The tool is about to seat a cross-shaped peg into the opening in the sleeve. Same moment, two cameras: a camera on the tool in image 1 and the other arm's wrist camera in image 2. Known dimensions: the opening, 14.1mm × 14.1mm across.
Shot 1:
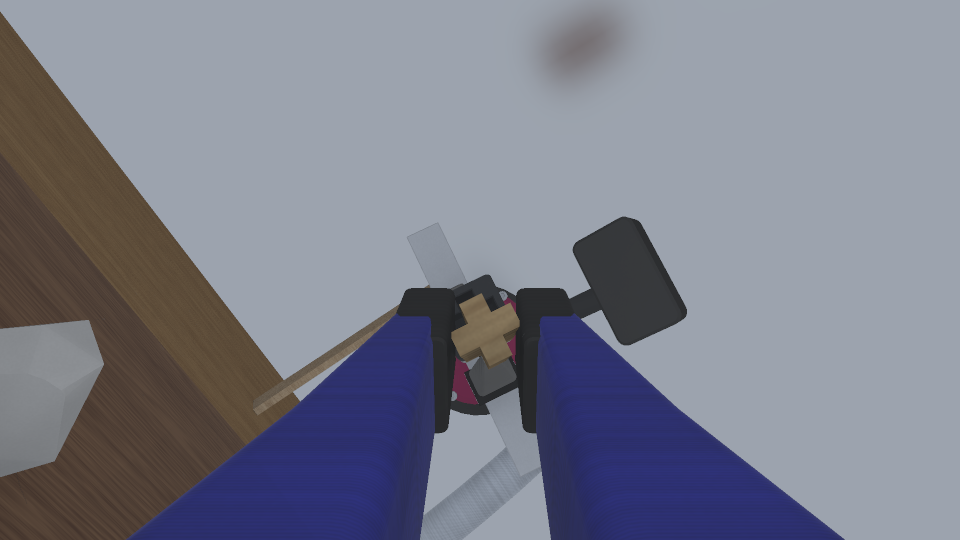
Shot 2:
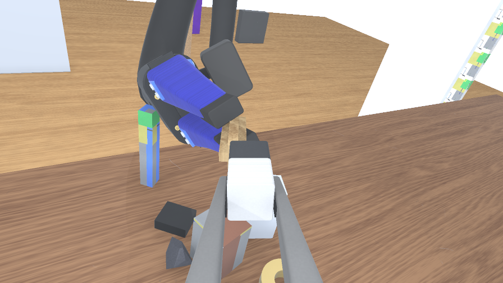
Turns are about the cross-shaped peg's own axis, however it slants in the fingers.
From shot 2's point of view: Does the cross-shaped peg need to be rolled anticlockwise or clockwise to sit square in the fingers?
anticlockwise
